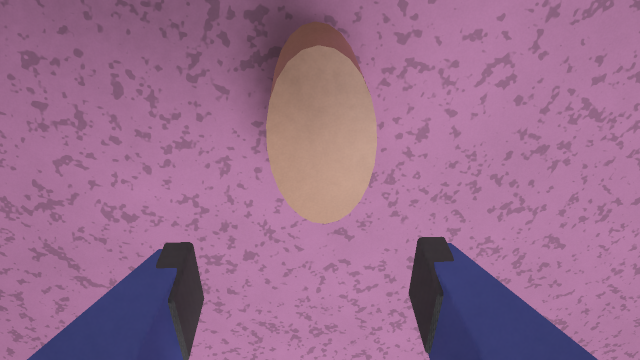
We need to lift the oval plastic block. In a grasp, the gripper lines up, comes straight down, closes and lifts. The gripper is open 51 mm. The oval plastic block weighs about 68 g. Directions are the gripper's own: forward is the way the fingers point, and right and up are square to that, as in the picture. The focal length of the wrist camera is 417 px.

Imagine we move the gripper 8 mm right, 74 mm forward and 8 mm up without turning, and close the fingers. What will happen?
It's held firmly, and lifts cleanly.

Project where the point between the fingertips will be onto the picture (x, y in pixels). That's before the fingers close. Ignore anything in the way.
(324, 115)

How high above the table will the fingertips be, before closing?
20 mm

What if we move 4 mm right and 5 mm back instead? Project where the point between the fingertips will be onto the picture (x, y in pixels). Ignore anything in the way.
(325, 283)

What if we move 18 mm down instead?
(307, 319)

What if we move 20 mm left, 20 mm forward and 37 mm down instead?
(247, 312)

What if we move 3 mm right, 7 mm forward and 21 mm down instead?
(318, 304)

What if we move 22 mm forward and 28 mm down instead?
(306, 283)

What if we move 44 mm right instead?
(487, 264)

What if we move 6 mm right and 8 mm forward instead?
(329, 247)

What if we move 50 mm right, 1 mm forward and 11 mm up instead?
(518, 226)
